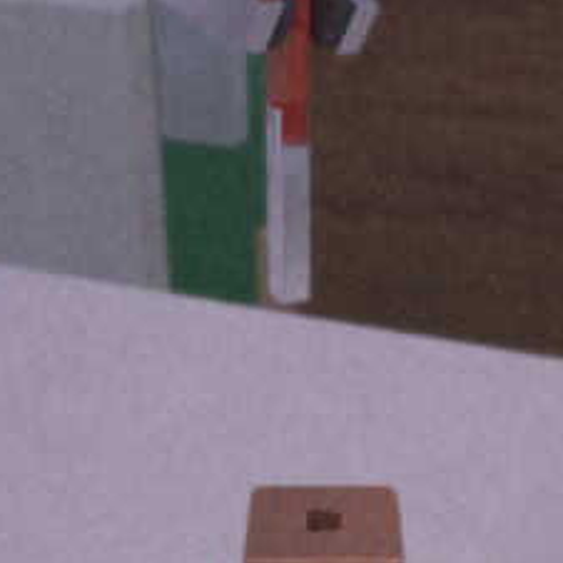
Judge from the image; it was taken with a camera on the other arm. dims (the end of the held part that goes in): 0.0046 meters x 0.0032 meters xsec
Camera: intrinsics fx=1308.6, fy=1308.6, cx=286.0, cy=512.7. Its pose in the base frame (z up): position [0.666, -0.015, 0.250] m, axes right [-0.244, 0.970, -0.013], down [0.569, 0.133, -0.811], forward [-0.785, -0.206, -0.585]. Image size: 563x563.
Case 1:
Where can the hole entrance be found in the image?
(323, 520)

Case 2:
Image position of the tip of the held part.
(289, 295)

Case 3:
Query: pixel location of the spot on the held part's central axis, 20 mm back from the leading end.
(287, 81)

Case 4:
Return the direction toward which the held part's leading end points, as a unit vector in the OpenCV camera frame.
[0.01, 0.90, 0.44]

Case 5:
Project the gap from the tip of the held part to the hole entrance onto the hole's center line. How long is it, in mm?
24 mm

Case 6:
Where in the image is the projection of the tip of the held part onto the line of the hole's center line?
(324, 299)

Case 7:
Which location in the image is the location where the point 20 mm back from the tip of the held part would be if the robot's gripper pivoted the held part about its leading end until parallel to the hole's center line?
(287, 81)

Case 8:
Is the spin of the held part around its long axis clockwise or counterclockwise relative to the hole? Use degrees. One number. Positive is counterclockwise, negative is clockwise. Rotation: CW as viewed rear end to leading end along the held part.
16

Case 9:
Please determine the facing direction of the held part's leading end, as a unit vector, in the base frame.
[0.16, 0.04, -0.99]

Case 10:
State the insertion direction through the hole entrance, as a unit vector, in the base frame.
[0.16, 0.04, -0.99]

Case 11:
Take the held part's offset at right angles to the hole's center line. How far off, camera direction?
1 mm too far from the camera.

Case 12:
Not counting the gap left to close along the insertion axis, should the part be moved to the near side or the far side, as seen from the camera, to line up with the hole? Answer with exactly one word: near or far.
near

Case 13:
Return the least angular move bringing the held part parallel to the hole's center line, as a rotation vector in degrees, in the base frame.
[0, 0, 0]

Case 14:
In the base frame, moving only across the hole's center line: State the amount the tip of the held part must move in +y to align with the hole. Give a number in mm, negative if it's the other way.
4
